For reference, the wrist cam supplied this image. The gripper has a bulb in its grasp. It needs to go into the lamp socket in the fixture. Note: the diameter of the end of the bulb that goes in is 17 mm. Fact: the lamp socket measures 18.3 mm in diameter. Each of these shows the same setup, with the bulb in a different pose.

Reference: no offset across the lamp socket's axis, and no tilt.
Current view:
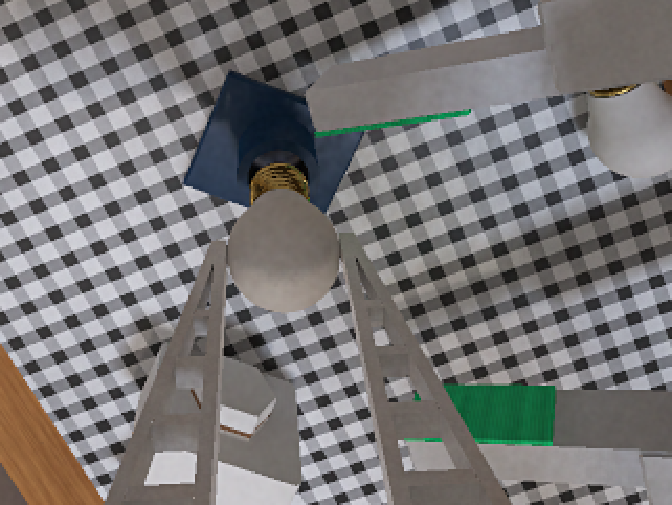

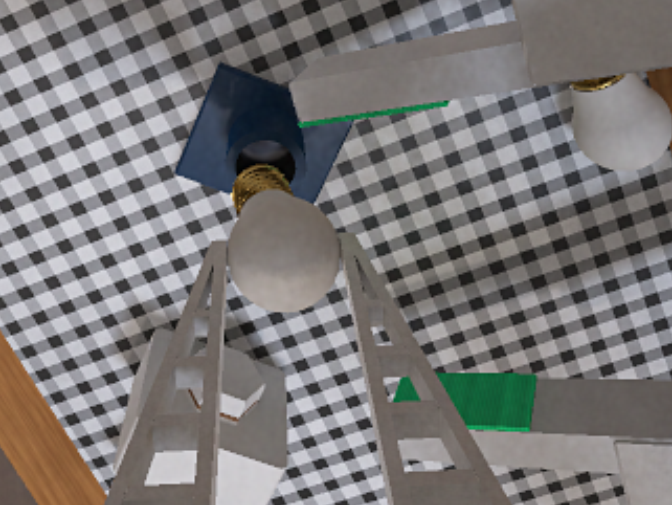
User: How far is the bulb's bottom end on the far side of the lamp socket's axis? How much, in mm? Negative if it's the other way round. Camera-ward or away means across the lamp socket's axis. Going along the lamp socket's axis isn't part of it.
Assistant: 1.1
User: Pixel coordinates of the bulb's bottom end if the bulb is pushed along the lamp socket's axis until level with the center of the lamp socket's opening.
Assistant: [260, 171]
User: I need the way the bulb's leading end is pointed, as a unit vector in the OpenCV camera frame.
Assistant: [-0.15, -0.30, 0.94]
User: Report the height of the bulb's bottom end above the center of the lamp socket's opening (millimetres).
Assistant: 12.1 mm

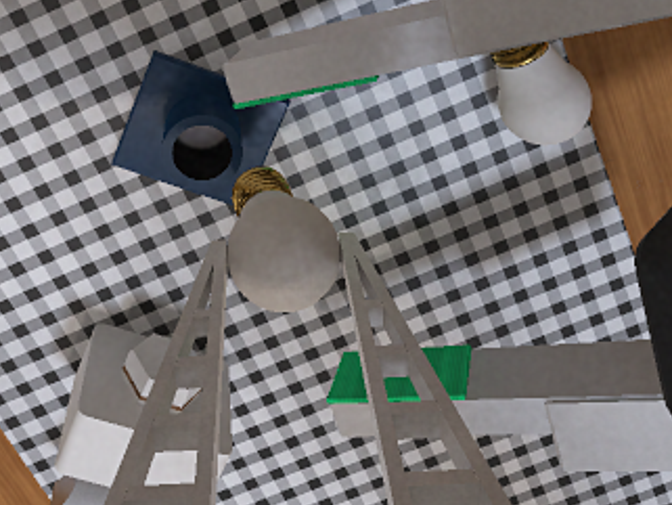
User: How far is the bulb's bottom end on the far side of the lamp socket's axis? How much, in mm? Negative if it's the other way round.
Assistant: 6.8
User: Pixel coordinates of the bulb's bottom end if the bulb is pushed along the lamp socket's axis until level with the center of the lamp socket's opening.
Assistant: [256, 169]
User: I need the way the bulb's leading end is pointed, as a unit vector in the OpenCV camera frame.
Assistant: [-0.15, -0.28, 0.95]
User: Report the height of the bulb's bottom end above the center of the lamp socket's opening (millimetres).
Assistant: 15.1 mm

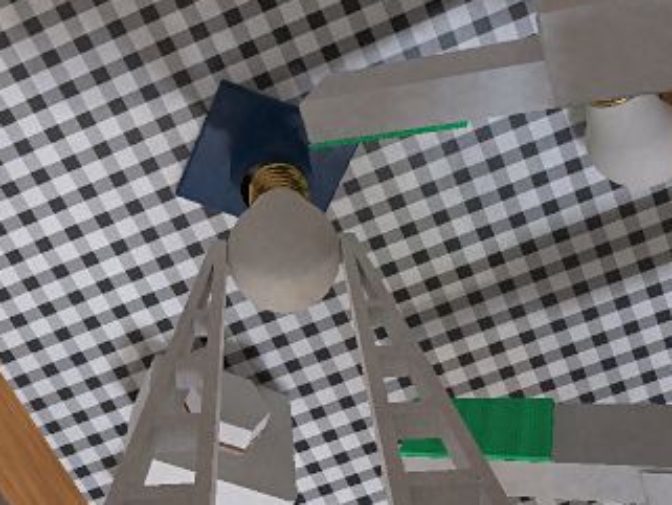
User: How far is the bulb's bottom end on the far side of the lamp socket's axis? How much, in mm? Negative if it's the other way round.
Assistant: -1.2
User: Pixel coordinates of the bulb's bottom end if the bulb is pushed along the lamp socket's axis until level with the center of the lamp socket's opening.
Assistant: [277, 185]
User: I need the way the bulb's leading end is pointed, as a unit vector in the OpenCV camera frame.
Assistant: [0.00, -0.31, 0.95]
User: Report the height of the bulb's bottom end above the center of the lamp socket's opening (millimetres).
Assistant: 1.3 mm

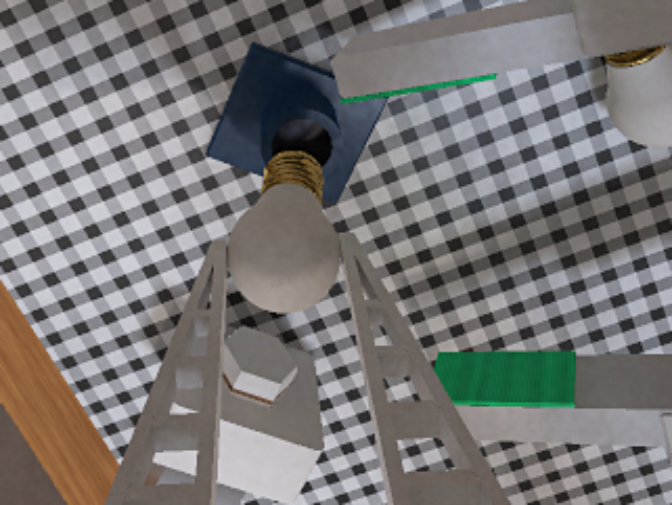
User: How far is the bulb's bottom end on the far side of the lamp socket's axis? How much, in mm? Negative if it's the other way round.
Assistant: 2.3
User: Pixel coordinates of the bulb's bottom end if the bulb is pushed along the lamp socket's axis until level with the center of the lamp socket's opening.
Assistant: [292, 155]
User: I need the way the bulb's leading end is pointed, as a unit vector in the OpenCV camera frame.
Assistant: [0.13, -0.44, 0.89]
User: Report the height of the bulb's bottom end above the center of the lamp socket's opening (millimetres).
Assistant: 12.1 mm
